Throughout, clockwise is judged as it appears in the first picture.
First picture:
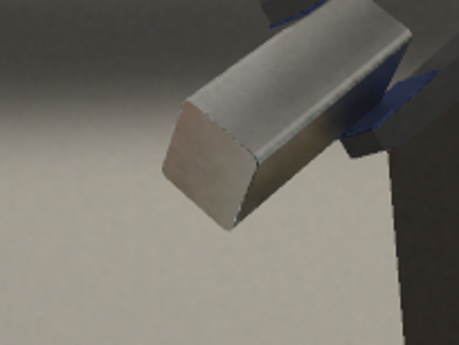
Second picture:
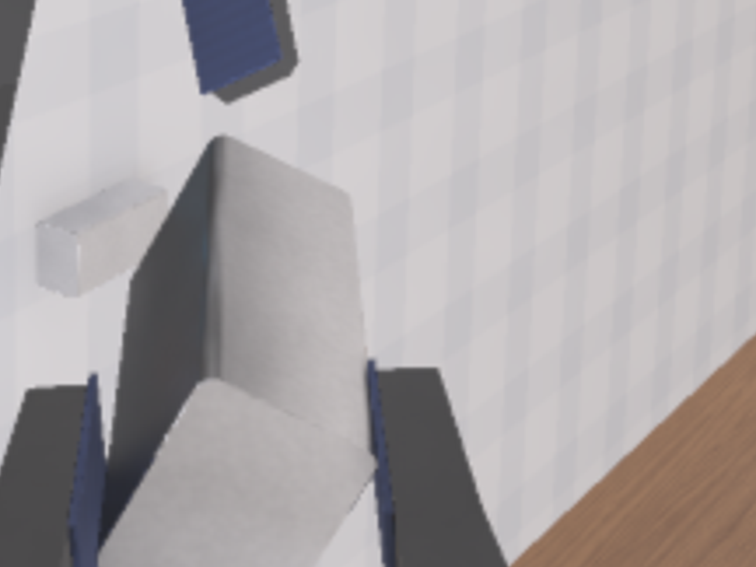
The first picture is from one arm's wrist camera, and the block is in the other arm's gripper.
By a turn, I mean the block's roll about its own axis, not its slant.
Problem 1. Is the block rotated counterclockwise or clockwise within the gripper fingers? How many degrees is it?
31° counterclockwise

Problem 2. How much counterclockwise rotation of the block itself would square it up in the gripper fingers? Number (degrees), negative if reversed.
-31
